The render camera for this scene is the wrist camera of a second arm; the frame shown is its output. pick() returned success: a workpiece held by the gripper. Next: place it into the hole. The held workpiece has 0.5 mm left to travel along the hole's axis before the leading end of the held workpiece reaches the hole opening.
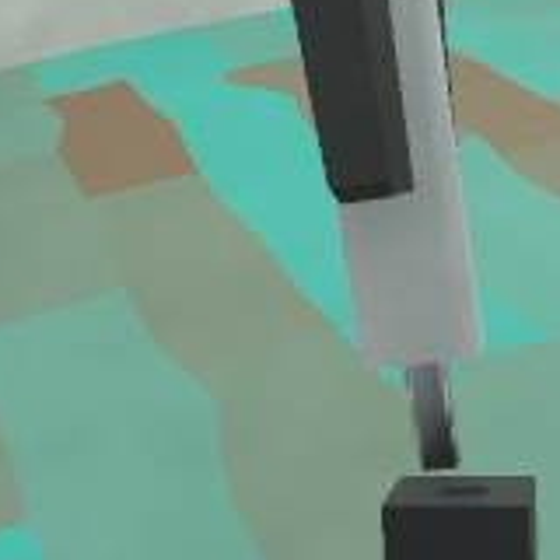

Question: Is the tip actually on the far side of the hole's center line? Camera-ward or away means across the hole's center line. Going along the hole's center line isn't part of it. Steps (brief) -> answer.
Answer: Tip at [441, 466], hole at [461, 490]
Gap along the axis ≈ 0.5 mm
Pushed straight in, it lands at [441, 470]
Its miss has a component of 20.4 px to the far side
Scale that way ≈ 1.93 px/mm
Offset = 20.4 / 1.93 = 10.6 mm
Final answer: Yes
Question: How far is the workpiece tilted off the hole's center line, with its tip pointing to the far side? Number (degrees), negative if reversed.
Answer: 4
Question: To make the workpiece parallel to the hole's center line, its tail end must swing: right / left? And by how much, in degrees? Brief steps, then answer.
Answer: Tip at [441, 466]
30 mm back along its center line: [402, 217]
If it were straight, that would be at [436, 213]
The difference has a component of 33.4 px left
At about 8.64 px/mm, that's 33.4 / 8.64 = 3.9 mm
Its tail end leans asin(3.9 / 30) = 7° that way, so its tip points right
Final answer: 7° right
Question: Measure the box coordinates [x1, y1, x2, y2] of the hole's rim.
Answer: [435, 486, 488, 494]
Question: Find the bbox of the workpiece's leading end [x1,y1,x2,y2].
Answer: [420, 460, 462, 472]
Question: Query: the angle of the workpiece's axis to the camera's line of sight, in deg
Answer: 74
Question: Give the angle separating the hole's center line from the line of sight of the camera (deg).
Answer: 77
